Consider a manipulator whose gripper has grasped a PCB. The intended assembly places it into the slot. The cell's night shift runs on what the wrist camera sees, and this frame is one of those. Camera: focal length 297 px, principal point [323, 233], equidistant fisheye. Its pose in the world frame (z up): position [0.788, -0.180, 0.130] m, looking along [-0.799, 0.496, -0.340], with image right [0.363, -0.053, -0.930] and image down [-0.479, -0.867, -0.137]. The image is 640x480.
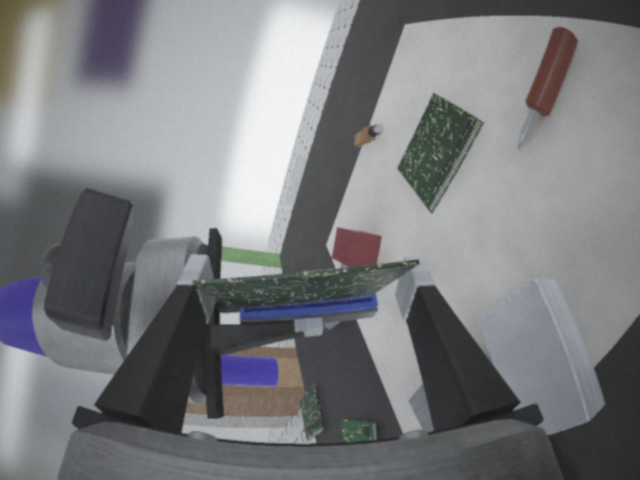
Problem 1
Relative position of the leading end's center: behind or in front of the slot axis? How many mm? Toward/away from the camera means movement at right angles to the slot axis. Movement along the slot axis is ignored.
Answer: 1.9 mm in front

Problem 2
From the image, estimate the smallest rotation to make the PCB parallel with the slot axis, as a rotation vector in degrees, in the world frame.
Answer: [-3, -1, 9]

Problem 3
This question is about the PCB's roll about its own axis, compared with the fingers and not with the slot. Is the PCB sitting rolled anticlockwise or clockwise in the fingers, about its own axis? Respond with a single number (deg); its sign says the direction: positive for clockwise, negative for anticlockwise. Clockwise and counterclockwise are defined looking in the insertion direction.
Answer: -6

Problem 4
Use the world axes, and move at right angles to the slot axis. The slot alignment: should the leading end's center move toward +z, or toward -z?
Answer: -z

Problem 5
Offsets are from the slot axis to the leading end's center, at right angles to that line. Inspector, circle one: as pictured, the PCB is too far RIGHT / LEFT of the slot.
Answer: Left

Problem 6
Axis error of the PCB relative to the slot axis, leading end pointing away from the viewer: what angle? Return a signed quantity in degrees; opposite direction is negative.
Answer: 9

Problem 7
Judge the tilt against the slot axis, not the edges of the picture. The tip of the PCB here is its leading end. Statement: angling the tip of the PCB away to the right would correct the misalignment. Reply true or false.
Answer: true

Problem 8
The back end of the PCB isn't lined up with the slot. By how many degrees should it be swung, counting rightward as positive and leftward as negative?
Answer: -2°

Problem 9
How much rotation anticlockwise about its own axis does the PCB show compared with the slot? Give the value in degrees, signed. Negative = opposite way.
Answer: 1
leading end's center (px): [303, 302]
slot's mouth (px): [309, 305]
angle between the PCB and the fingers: 54°
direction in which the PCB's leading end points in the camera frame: [-0.09, 0.35, 0.93]
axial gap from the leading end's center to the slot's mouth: 11.8 mm
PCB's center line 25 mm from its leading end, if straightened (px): [303, 284]
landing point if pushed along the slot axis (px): [303, 308]
